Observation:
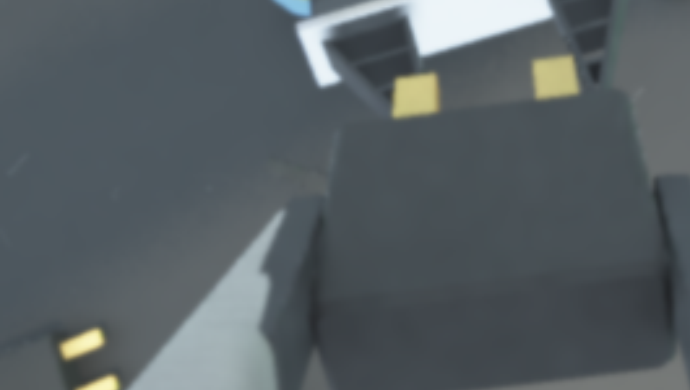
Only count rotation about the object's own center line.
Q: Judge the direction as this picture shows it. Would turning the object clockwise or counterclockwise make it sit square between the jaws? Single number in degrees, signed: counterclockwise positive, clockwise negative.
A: -4
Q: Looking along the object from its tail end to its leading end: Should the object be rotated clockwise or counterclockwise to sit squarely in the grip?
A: clockwise
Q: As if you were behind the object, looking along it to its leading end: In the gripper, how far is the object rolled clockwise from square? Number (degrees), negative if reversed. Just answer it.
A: -4
